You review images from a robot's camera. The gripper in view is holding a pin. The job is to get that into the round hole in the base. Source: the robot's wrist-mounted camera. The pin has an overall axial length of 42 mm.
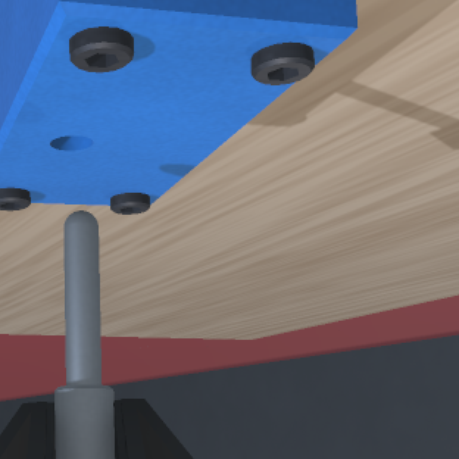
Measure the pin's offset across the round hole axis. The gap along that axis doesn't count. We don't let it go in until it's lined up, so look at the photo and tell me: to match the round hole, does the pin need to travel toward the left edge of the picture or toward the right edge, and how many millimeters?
Toward the left edge, 0.9 mm
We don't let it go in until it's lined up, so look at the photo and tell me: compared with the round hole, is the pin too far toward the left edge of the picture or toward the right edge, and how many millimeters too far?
Toward the right edge, 0.9 mm
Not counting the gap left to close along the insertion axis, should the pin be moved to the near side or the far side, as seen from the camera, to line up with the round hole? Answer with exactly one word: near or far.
near
